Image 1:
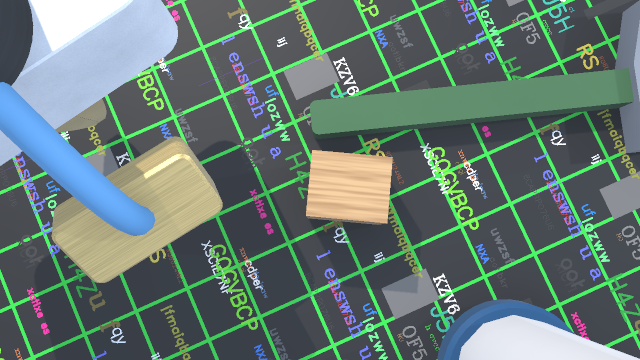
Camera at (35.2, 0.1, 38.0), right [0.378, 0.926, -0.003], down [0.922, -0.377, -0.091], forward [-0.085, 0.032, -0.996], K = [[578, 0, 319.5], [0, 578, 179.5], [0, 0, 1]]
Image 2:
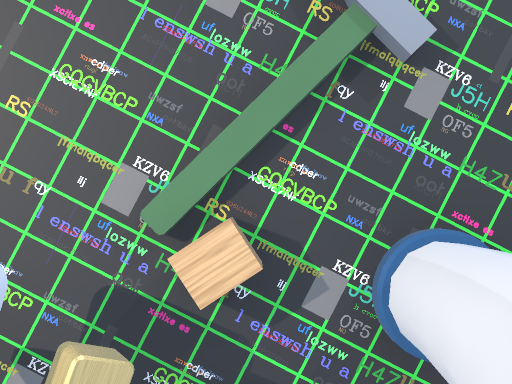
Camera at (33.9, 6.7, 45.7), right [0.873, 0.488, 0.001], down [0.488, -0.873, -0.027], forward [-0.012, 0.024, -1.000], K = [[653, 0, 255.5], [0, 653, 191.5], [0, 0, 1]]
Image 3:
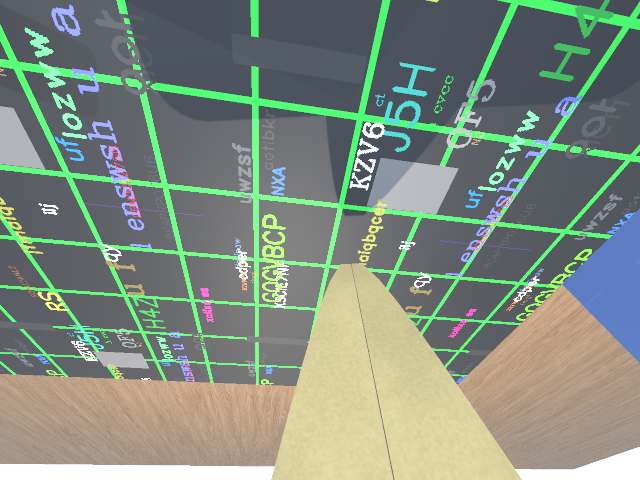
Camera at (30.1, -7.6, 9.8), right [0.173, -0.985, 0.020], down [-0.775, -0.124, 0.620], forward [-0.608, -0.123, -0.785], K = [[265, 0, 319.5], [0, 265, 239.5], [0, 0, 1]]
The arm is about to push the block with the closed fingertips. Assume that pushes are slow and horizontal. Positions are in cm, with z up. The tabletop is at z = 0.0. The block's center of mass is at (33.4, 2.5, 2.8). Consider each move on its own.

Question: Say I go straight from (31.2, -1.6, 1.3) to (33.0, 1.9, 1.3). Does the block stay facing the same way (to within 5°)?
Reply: Yes

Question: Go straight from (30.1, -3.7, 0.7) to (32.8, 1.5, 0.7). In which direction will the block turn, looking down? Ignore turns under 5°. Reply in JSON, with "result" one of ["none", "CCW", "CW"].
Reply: {"result": "none"}
